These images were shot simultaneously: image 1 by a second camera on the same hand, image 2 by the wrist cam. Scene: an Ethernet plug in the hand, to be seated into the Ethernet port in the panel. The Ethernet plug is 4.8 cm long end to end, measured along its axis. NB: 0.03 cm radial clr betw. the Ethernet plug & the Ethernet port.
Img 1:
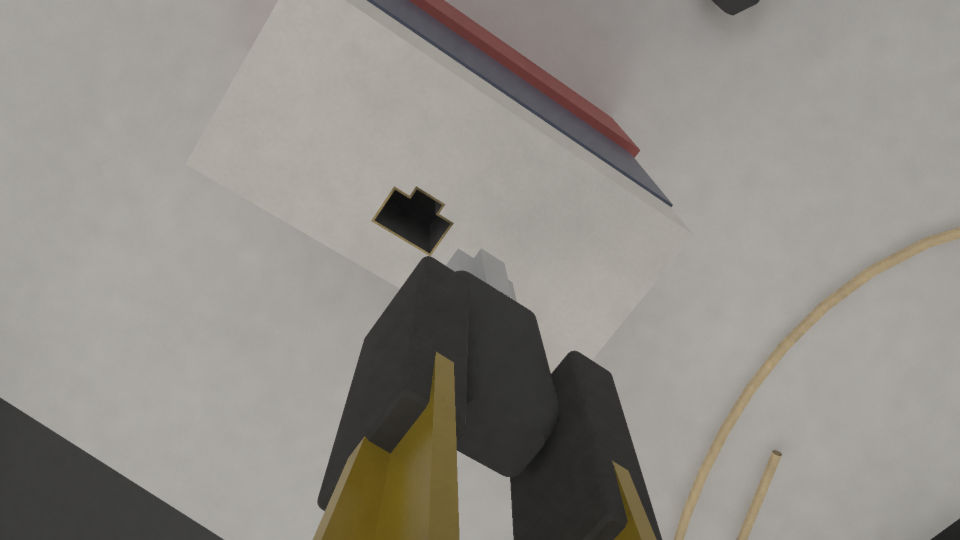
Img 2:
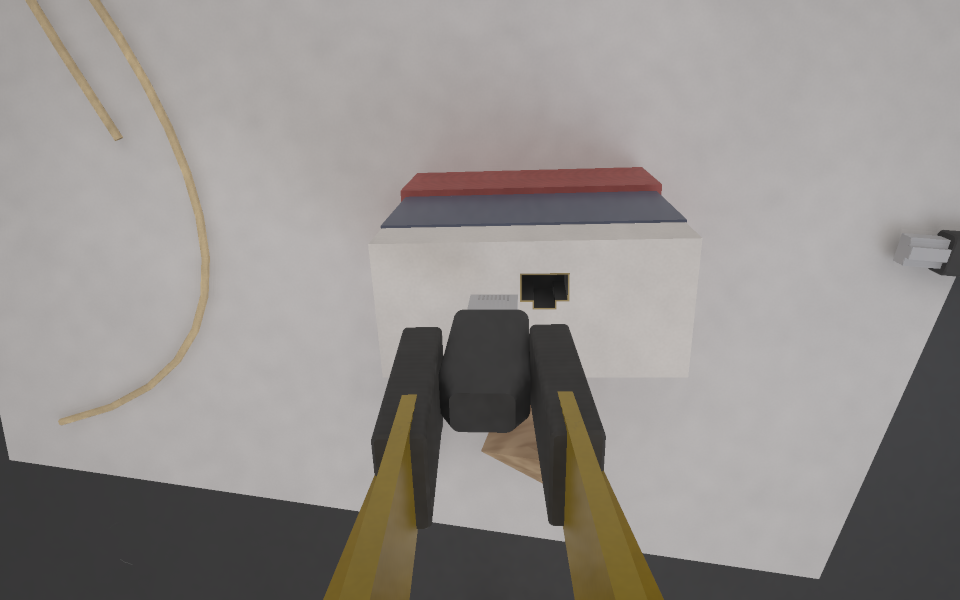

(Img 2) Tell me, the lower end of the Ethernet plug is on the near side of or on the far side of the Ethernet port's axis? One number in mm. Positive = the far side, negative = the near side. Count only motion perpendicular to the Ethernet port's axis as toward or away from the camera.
0.8
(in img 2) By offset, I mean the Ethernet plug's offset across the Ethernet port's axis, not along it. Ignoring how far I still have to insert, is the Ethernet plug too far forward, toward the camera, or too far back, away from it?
It's too far back.
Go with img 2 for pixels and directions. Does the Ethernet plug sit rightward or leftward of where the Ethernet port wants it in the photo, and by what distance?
Leftward, 12.8 mm
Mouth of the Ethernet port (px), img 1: (412, 222)
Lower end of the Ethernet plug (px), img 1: (474, 279)
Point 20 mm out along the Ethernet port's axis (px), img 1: (410, 264)
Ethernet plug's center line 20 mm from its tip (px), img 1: (481, 331)
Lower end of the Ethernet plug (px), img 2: (494, 306)
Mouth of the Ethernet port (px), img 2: (544, 287)
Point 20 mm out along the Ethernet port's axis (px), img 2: (547, 317)
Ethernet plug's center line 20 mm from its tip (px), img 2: (490, 341)
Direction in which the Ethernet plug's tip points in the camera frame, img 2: [0.06, -0.37, 0.93]
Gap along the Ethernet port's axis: 11.5 mm
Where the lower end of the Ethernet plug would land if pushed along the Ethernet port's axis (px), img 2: (496, 290)
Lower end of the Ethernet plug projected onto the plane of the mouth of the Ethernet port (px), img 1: (471, 254)
